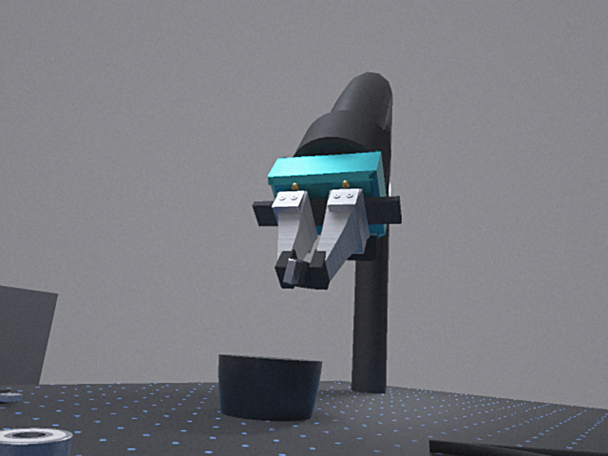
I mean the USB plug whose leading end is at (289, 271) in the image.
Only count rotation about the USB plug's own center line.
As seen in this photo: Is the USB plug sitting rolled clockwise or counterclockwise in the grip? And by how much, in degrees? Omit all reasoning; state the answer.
12° clockwise

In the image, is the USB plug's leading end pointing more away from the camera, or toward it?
toward
